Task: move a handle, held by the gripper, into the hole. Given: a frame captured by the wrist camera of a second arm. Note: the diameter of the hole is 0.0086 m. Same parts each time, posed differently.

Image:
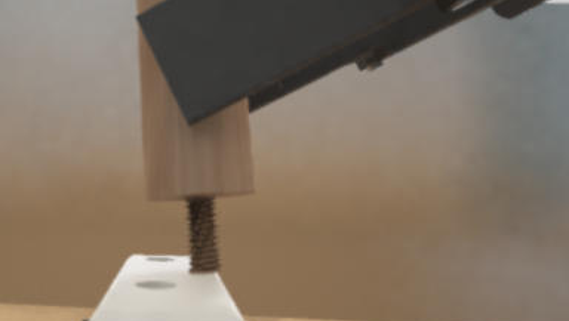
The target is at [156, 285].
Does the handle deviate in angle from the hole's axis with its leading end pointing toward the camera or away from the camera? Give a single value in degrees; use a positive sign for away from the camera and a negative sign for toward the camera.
-4
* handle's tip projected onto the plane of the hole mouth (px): [205, 274]

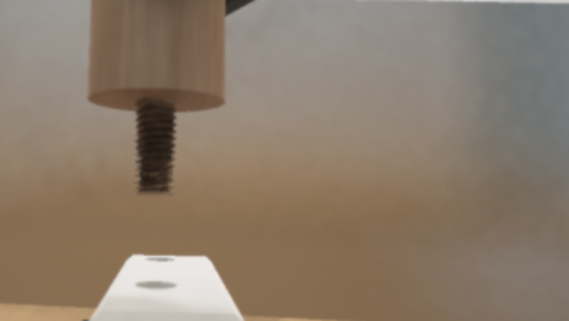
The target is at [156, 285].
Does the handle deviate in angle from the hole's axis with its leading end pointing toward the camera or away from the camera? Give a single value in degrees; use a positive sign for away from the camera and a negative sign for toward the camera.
0
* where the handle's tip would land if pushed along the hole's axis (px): [152, 290]

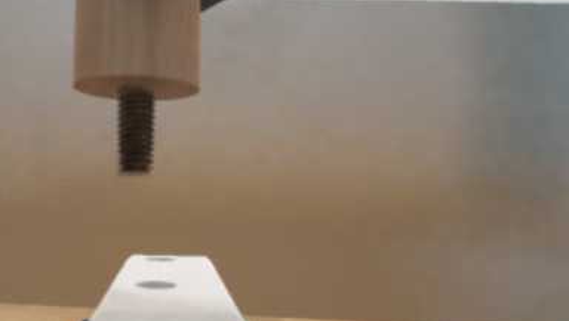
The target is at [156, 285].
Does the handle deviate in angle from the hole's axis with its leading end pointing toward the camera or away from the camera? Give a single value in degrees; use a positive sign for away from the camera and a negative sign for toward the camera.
0
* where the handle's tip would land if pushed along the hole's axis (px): [133, 282]

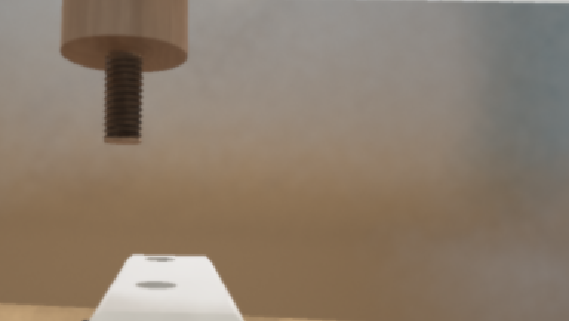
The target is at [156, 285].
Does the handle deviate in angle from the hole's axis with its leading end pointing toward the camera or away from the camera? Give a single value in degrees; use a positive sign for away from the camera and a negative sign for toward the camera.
-2
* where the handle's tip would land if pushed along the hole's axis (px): [120, 282]
